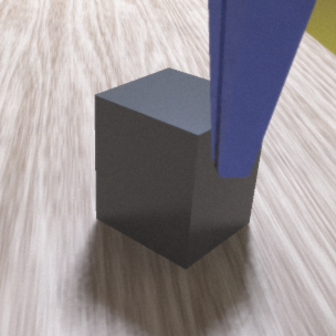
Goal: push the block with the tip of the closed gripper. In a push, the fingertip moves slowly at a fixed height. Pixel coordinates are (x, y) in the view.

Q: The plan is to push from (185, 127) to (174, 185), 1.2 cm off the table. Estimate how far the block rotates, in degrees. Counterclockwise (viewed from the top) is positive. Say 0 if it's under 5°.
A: 12
